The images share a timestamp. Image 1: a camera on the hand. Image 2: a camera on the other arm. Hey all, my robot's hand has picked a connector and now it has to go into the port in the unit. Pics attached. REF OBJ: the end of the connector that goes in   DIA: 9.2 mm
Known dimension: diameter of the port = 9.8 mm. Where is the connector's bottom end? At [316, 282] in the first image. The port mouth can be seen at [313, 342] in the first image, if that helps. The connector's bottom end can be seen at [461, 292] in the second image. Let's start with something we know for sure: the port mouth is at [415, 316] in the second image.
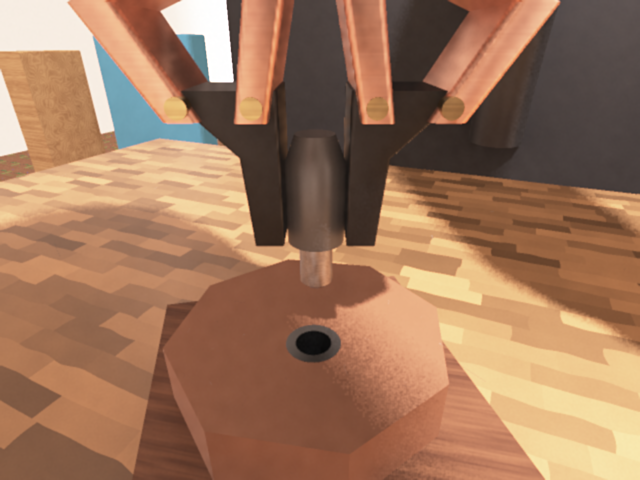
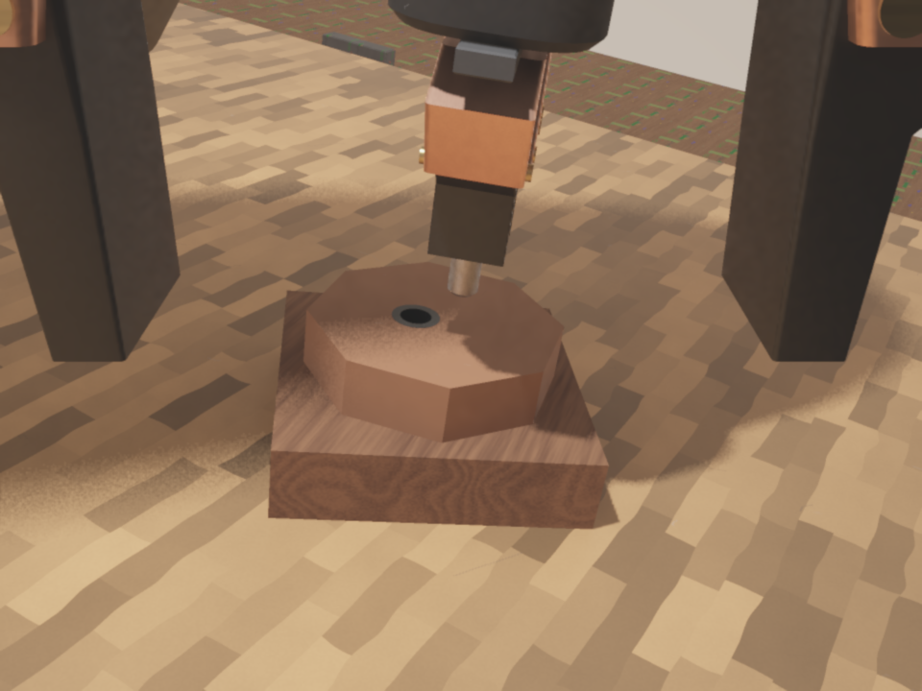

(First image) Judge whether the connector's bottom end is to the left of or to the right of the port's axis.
right
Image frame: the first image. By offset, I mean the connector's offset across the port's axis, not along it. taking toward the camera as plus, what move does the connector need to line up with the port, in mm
+12.9 mm
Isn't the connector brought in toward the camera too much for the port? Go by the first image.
No
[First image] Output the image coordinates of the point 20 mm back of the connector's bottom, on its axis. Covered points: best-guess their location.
[315, 218]
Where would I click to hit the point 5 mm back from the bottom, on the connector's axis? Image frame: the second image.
[464, 277]
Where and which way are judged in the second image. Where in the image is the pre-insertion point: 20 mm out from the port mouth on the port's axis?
[423, 257]
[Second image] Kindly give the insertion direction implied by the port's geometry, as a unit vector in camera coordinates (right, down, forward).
[-0.13, 0.86, 0.49]
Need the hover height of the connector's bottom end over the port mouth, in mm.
11.0
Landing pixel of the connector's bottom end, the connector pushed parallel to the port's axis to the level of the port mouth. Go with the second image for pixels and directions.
[457, 324]
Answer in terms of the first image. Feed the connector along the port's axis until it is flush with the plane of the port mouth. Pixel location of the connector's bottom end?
[316, 313]
